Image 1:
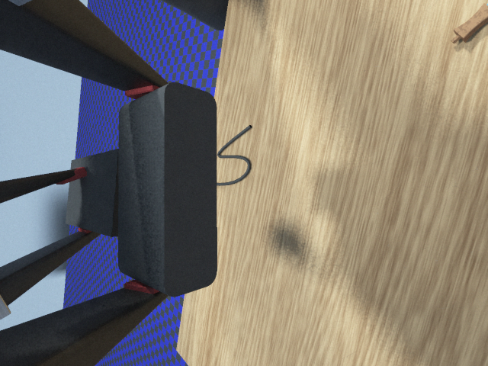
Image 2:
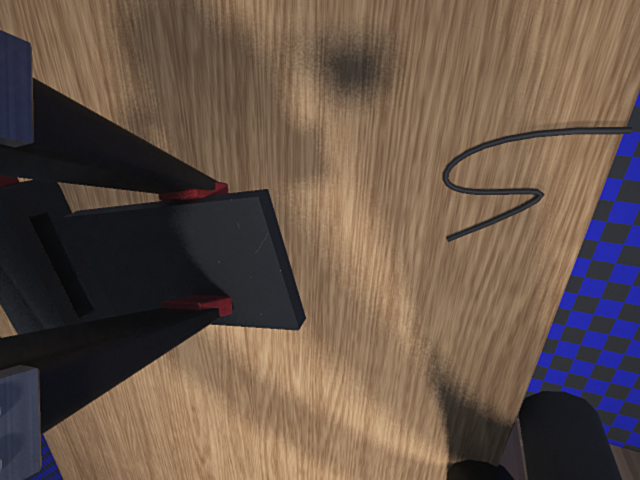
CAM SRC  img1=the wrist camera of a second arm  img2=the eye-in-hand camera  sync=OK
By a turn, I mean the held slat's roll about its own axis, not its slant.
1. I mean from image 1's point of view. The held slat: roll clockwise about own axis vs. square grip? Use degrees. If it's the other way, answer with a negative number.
27.4

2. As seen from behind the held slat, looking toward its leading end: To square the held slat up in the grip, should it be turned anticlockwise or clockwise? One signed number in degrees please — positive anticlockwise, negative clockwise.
-27.4

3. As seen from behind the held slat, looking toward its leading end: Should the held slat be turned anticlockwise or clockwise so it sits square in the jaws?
clockwise
